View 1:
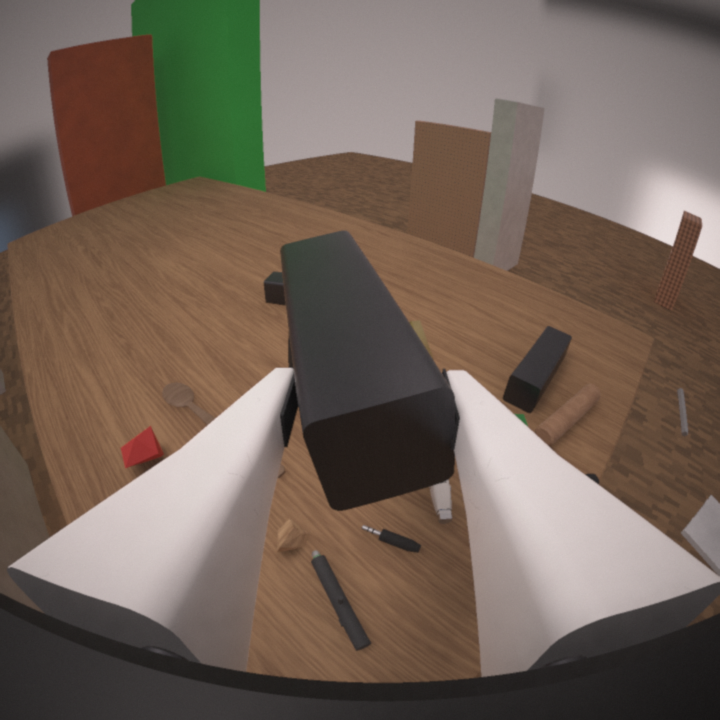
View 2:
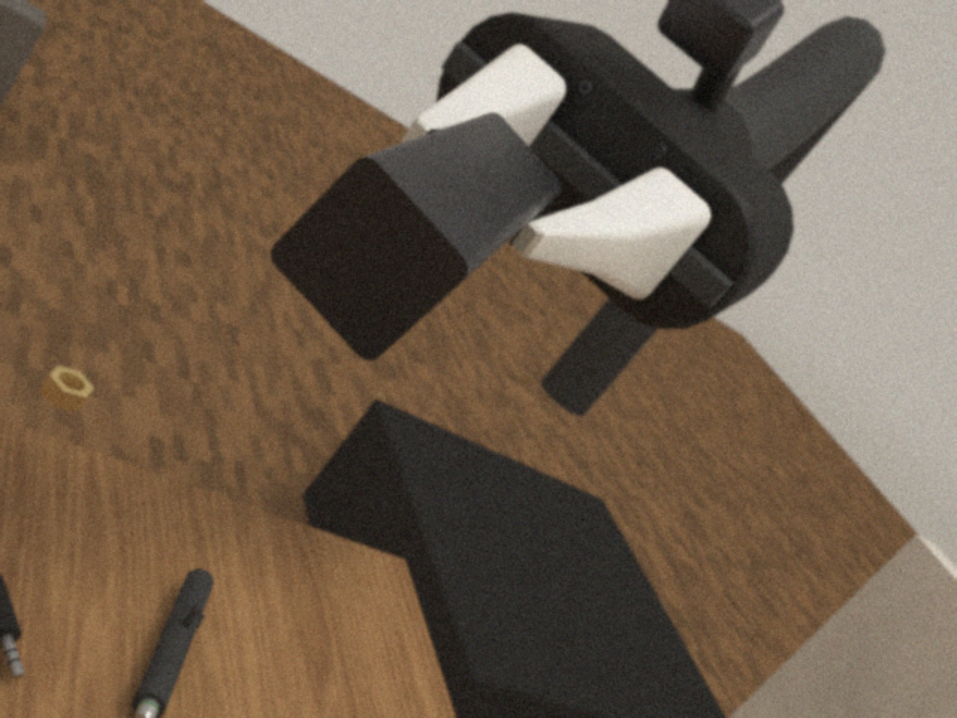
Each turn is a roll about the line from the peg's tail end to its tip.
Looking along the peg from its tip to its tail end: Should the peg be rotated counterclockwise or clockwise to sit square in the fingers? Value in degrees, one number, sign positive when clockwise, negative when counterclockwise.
-9
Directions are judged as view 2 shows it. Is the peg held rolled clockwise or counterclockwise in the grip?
Clockwise
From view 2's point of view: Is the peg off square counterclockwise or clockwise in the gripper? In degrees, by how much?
Clockwise, 9 deg
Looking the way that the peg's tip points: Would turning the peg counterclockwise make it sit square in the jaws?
No
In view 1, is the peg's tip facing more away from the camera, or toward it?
Away
